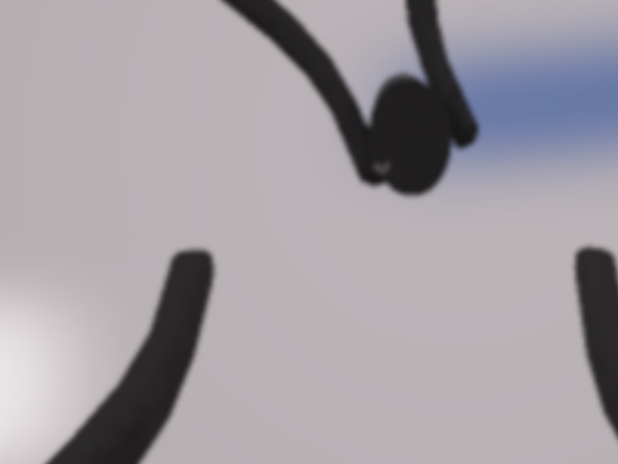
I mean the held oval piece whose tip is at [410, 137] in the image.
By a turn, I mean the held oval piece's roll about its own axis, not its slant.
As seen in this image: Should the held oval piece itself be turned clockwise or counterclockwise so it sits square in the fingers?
Counterclockwise

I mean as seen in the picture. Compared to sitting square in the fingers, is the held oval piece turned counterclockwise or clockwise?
Clockwise
